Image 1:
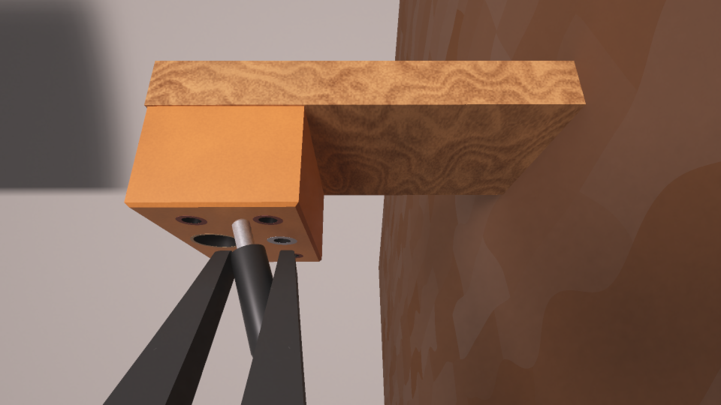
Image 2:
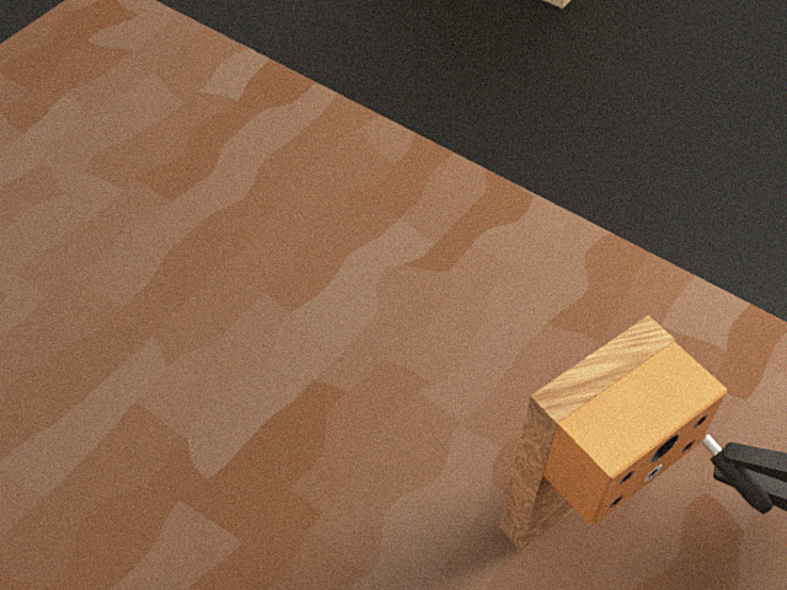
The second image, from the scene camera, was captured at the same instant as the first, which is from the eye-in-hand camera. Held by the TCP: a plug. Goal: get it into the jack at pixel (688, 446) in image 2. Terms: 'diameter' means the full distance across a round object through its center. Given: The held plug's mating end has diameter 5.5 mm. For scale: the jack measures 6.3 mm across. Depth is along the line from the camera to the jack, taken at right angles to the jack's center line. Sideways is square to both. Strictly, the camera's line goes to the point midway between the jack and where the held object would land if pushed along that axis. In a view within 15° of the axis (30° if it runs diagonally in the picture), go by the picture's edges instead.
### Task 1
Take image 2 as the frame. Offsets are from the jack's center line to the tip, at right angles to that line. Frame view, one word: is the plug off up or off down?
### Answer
up
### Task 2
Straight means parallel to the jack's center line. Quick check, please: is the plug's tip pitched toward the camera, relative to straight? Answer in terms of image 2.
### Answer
Yes
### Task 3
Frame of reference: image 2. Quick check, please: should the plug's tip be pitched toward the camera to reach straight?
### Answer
No
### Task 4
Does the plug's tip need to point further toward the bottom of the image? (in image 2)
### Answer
Yes
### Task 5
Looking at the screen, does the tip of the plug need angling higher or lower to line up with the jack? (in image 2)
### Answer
Lower
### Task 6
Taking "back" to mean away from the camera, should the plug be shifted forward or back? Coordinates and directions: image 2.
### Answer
back
